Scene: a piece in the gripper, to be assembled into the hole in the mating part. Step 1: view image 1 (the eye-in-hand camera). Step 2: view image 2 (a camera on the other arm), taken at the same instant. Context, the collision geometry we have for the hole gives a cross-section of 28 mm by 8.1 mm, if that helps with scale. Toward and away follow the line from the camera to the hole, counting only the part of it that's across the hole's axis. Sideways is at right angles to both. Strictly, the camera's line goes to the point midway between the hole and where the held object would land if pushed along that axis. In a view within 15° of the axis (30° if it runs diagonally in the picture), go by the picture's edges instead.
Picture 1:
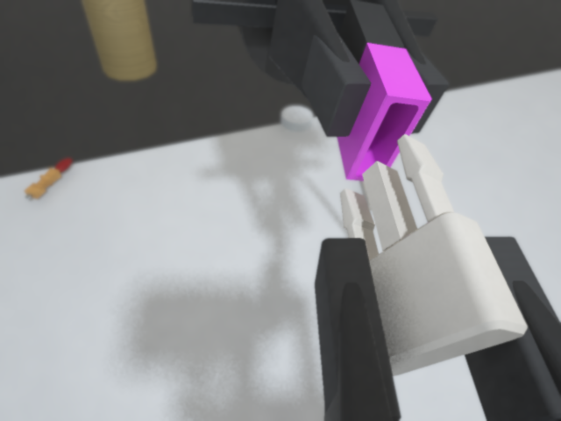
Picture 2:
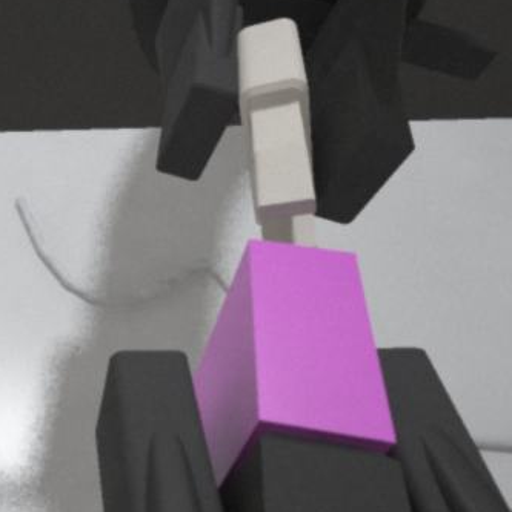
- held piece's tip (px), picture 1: [379, 171]
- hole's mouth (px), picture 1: [384, 144]
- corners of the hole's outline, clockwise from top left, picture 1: [391, 101], [420, 105], [378, 178], [354, 176]
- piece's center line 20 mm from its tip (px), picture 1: [398, 234]
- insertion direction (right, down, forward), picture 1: [-0.05, -0.79, 0.61]
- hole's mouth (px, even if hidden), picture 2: [261, 325]
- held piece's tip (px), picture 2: [291, 264]
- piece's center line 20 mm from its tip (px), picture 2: [281, 180]
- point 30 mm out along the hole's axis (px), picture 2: [251, 187]
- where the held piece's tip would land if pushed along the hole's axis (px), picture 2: [298, 326]
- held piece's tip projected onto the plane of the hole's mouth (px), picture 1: [370, 140]
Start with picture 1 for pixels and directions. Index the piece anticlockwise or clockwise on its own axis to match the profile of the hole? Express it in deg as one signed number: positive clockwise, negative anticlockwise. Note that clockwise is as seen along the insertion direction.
-21
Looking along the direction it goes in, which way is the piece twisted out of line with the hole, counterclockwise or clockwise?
It's twisted 21° clockwise out of line.
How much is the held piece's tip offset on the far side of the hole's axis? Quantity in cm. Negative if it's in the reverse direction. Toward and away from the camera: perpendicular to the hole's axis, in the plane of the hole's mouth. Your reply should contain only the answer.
-0.35
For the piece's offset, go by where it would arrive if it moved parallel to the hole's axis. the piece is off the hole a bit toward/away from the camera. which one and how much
toward, 3.5 mm
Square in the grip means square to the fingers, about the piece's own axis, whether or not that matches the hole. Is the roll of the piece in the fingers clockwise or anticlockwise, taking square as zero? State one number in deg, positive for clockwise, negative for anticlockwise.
31
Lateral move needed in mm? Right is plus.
3.3 mm
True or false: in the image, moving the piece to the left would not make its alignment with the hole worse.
False
